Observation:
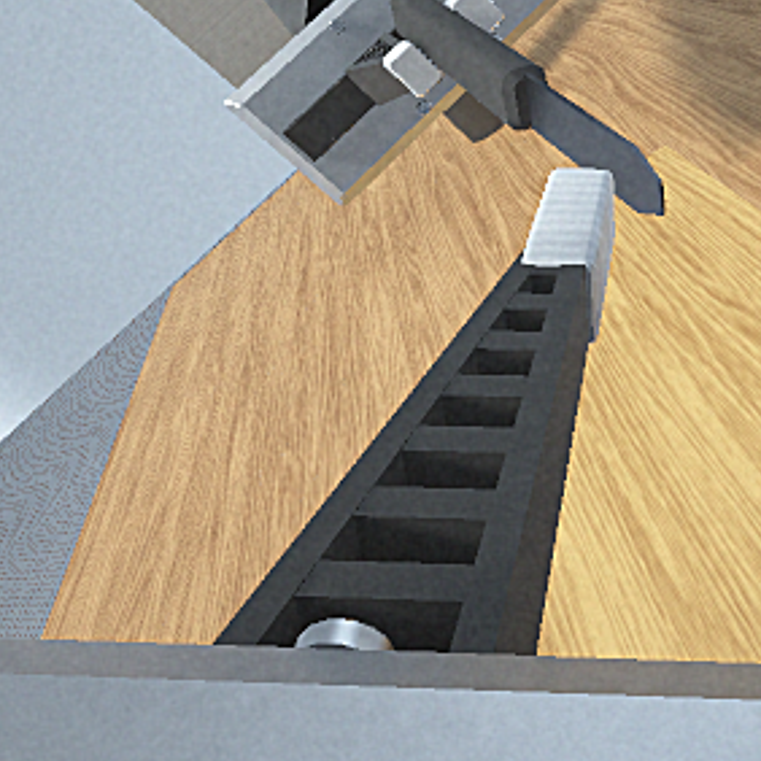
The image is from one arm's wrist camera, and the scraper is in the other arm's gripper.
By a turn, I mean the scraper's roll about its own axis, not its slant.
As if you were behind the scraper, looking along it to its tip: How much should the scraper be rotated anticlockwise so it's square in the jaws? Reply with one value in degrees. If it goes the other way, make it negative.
-31
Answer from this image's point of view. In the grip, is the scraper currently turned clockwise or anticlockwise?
clockwise
